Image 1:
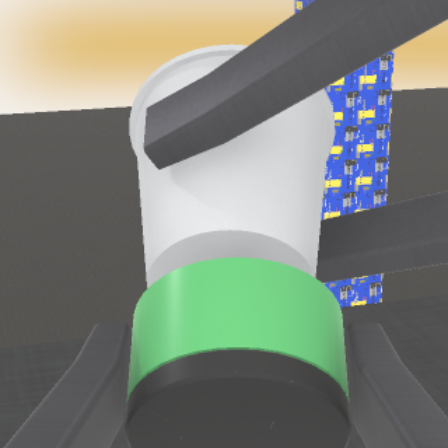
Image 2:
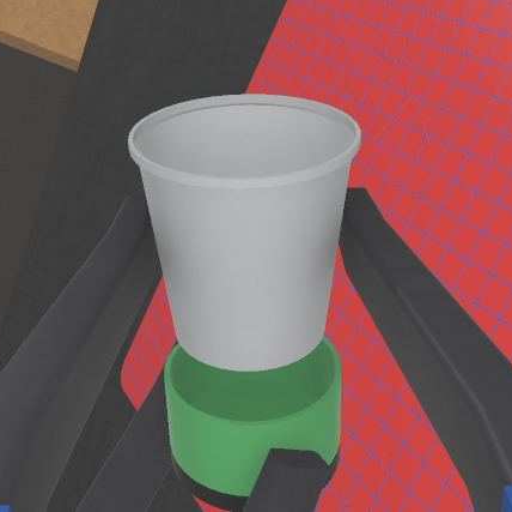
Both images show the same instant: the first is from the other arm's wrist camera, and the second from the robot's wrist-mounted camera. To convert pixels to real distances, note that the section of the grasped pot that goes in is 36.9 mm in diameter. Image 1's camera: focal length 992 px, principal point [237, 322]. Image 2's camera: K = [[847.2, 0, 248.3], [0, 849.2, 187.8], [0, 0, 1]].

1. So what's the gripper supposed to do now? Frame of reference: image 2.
It's lined up and straight, so guide it straight in.

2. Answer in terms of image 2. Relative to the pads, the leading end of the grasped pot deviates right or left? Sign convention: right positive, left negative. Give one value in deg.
-0.4
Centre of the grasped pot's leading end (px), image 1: [230, 286]
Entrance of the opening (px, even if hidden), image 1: [237, 325]
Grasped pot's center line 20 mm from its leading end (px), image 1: [231, 220]
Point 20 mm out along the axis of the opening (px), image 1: [237, 254]
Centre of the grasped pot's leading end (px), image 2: [250, 325]
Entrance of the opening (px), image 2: [252, 365]
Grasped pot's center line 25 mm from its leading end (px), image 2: [247, 235]
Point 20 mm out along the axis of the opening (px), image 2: [250, 297]
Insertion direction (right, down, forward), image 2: [0.03, 0.91, 0.42]
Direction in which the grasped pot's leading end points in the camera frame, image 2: [0.03, 0.91, 0.42]
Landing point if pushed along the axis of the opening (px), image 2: [251, 361]
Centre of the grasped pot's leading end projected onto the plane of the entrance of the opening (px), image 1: [230, 326]

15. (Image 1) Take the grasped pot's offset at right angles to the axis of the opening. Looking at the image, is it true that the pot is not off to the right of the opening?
Yes
